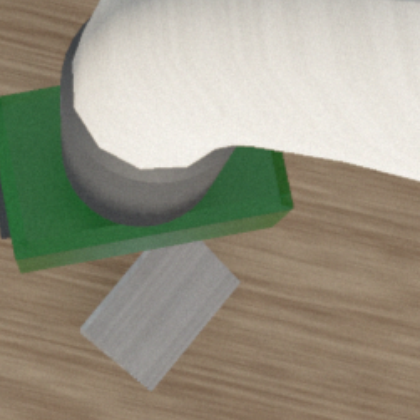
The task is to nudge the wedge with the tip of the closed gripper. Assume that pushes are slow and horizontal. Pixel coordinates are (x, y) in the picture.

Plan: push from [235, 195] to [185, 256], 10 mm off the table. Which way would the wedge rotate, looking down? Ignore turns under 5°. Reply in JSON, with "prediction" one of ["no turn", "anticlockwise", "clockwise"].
{"prediction": "no turn"}
